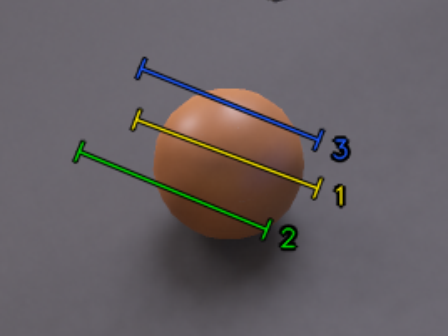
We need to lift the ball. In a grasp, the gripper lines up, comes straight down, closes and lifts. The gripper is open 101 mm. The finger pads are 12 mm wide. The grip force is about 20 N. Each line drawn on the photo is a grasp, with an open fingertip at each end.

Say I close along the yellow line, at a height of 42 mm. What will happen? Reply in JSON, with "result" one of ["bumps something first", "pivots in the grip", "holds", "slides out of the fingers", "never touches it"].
{"result": "holds"}
